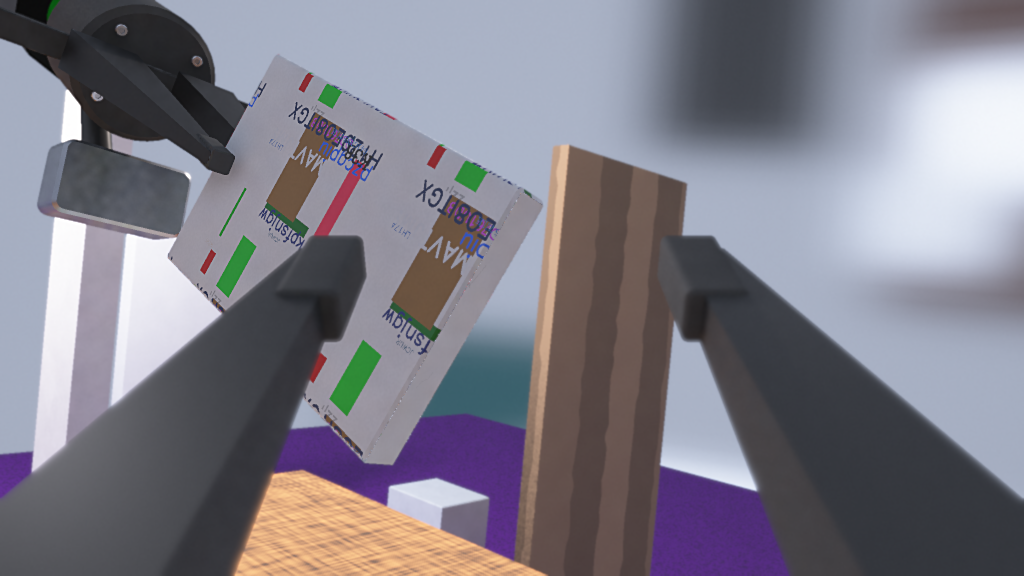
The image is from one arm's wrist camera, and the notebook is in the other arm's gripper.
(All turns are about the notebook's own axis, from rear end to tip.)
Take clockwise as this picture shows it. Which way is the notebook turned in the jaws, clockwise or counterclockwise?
clockwise
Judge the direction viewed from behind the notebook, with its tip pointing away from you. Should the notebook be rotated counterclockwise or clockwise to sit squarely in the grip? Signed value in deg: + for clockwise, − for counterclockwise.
6.9
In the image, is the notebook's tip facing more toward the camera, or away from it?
toward
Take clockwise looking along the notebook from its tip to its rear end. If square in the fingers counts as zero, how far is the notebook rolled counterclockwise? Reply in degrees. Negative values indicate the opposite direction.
-6.9
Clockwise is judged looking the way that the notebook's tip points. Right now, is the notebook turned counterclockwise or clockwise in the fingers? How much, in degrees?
counterclockwise, 6.9°
